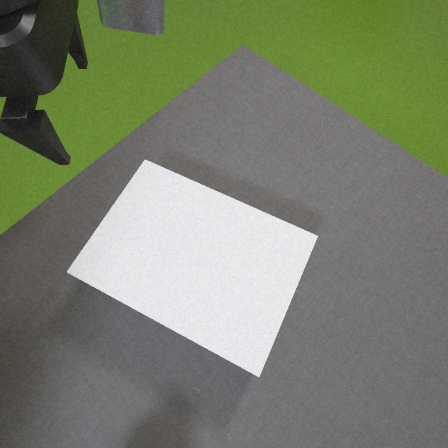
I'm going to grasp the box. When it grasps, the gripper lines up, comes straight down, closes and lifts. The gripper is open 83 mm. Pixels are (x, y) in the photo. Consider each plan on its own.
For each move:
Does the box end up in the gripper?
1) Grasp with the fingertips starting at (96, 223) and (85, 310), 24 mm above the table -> No.
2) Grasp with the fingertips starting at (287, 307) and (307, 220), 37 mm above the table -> No.
